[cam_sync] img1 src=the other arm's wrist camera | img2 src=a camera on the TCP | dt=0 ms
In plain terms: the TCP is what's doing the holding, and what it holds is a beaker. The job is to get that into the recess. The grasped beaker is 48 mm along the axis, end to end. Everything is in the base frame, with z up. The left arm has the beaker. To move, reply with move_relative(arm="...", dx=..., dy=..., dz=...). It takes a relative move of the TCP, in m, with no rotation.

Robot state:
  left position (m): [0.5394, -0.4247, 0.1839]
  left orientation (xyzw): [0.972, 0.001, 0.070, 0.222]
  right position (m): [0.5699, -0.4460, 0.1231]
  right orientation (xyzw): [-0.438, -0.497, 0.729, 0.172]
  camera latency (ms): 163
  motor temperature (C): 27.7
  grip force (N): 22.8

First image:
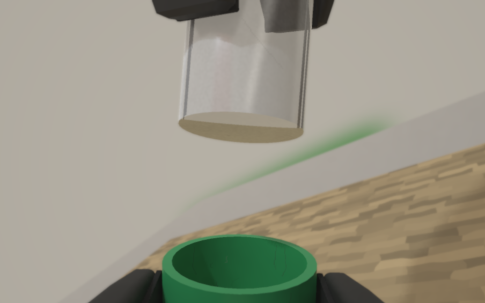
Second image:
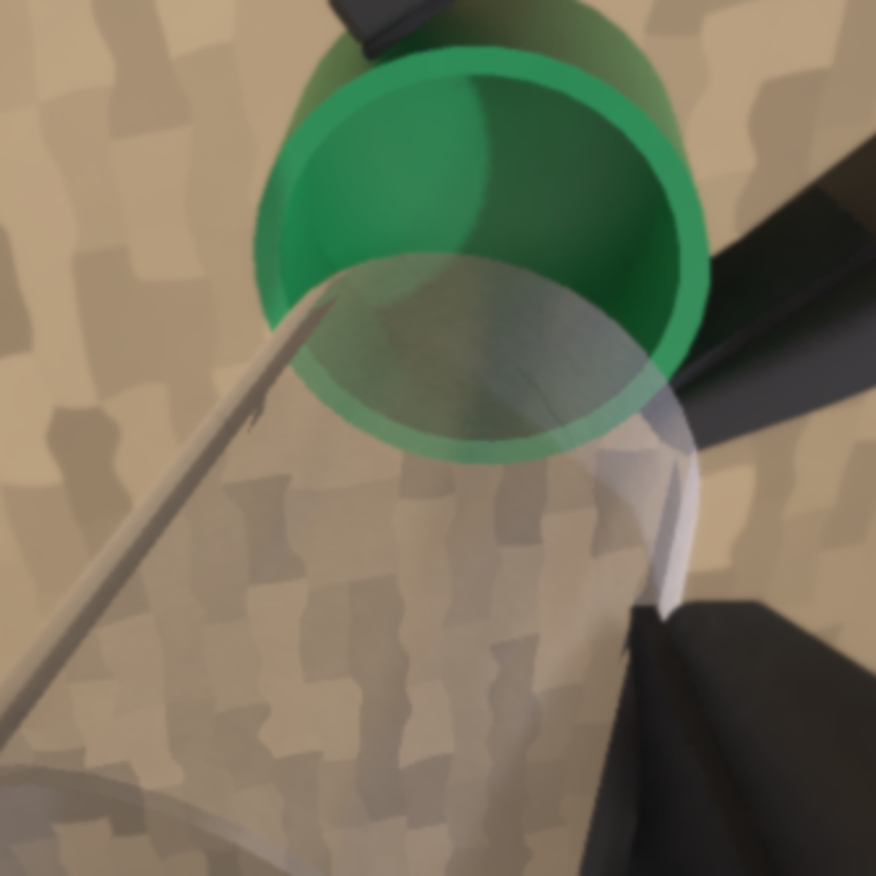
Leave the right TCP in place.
move_relative(arm="right", dx=0.0000, dy=0.0000, dz=0.0000)
